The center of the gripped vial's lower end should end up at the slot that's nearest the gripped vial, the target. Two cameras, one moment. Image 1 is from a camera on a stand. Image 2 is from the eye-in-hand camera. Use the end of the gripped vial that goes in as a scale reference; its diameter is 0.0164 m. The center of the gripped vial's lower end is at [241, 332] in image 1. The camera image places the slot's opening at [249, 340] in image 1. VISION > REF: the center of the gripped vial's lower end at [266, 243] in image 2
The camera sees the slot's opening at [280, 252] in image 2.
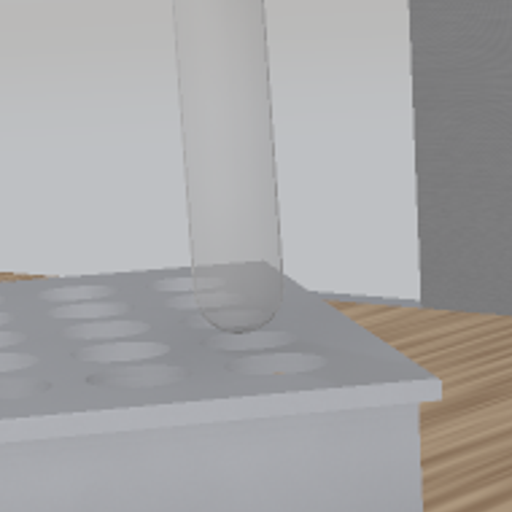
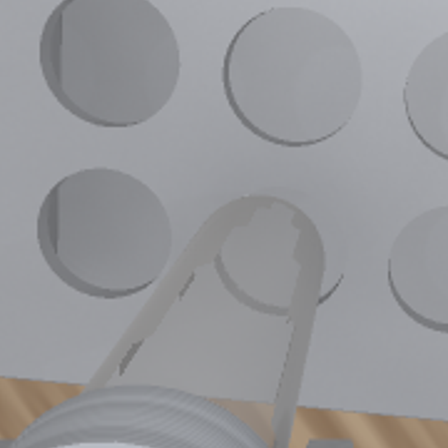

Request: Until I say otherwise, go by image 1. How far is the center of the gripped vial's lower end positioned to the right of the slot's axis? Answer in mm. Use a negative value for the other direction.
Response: -1.3
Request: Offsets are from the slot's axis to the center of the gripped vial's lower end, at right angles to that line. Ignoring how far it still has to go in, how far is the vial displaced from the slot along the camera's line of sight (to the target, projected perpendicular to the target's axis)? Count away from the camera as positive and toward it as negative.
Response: -1.9 mm
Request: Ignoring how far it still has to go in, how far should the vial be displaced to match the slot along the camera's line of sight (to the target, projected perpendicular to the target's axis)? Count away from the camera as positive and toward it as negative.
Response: +1.9 mm
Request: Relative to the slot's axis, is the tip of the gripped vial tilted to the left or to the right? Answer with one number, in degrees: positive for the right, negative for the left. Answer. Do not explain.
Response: 0.9
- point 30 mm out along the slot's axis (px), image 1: [240, 175]
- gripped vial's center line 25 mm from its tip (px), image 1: [232, 194]
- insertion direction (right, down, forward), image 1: [0.05, 0.99, 0.16]
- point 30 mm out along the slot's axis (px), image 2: [232, 331]
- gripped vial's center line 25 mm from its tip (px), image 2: [239, 305]
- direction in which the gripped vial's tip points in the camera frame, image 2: [-0.06, -0.23, 0.97]
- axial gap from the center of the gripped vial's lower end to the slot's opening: 1.8 mm
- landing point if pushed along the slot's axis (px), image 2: [269, 239]
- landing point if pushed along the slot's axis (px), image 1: [242, 342]
